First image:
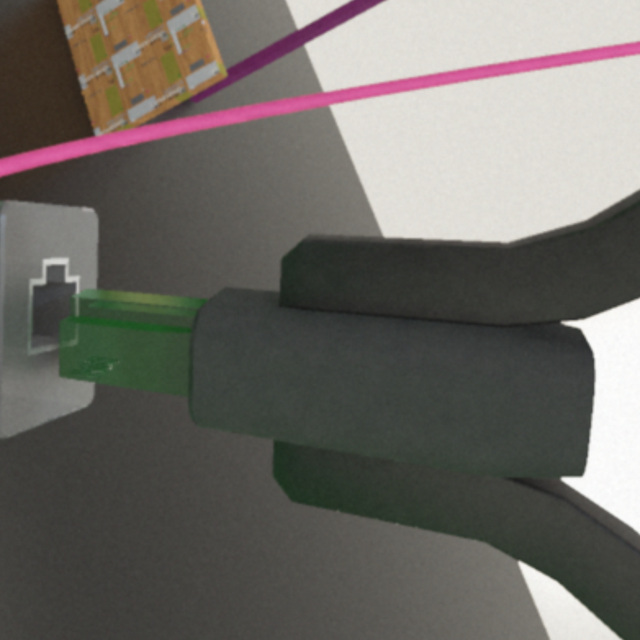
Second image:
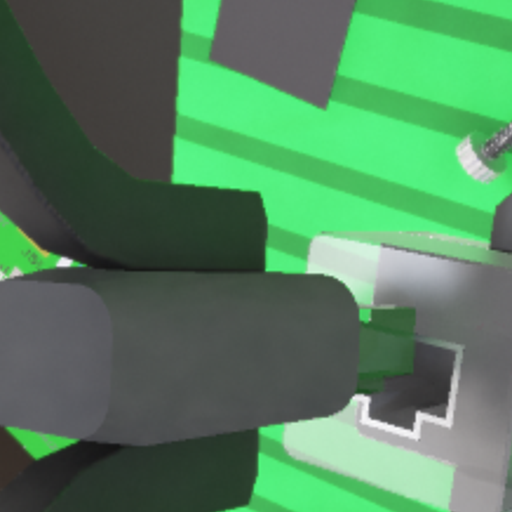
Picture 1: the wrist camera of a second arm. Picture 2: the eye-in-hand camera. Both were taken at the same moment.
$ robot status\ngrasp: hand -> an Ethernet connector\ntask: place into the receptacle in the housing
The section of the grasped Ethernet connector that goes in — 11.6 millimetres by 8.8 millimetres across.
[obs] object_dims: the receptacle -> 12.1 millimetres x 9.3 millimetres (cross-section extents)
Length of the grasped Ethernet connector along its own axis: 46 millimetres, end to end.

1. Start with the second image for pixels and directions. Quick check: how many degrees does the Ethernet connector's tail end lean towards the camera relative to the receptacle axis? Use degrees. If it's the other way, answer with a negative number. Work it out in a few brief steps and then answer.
If it were straight, the Ethernet connector would be seen about 30° from end-on
It's seen about 31° from end-on
Its tail end leans 31 - 30 = 1° away from the camera, so its tip points towards the camera
So: -1
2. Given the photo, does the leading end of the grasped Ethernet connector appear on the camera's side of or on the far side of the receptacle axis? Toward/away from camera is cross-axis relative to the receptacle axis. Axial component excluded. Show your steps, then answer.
The second image: tip at (366, 335), receptacle at (398, 370)
The first image: tip at (77, 337), receptacle at (54, 313)
Let g be the gap along the axis, d the offset away from the second image's camera, and s the offset downward in the second image
s ≈ -4.1 mm
In the second image it looks 2.4 mm out along the axis: 0.48 g + 0.88 d + 0.03 s = 2.4
In the first image it looks 2.8 mm out along the axis: 0.91 g + 0.37 d - 0.19 s = 2.8
Solving: g = 1.4 mm, d = 2.1 mm
So: Far side
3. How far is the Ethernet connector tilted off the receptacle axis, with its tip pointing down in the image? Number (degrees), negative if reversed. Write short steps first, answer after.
Tip at (366, 335)
30 mm back along its center line: (181, 347)
If it were straight, that would be at (189, 362)
The difference has a component of 16.4 px up in the image
At about 11.95 px/mm, that's 16.4 / 11.95 = 1.4 mm
Its tail end leans asin(1.4 / 30) = 3° that way, so its tip points down in the image
So: 3
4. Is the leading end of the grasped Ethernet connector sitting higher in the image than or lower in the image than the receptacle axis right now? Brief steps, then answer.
Tip at (366, 335), receptacle at (398, 370)
Gap along the axis ≈ 1.3 mm
Pushed straight in, it lands at (372, 335)
Its miss has a component of 39.9 px up in the image
Scale that way ≈ 9.71 px/mm
Offset = 39.9 / 9.71 = 4.1 mm
So: Higher
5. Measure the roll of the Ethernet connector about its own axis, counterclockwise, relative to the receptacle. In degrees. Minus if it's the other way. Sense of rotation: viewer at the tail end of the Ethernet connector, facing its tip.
8
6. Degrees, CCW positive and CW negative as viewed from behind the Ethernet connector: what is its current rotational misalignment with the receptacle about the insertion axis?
8°
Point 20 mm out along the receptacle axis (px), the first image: (235, 327)
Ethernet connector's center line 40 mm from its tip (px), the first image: (490, 388)
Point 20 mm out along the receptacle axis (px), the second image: (293, 392)
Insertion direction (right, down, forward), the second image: [0.62, 0.00, 0.79]
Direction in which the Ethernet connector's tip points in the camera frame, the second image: [0.64, 0.04, 0.77]
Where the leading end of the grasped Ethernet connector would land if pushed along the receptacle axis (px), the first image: (66, 336)
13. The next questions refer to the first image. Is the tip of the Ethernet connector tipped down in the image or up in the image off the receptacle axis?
Up
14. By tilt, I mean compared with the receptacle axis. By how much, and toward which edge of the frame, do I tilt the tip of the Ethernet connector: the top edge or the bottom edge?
2° toward the bottom edge
